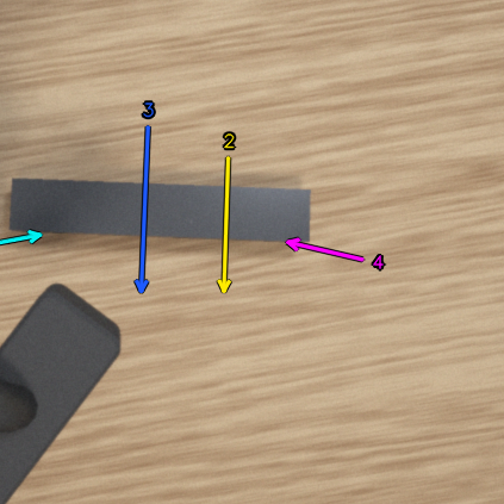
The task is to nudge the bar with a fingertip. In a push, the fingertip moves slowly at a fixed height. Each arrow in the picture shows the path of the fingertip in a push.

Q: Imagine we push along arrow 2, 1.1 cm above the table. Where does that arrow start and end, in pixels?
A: From [228, 158] to [223, 290]

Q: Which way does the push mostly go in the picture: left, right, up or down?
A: down

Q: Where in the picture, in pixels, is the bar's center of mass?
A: [160, 211]

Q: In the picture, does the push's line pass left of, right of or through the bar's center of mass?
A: Right of it

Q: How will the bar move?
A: It slides, and turns clockwise by about 40° (seen from above).
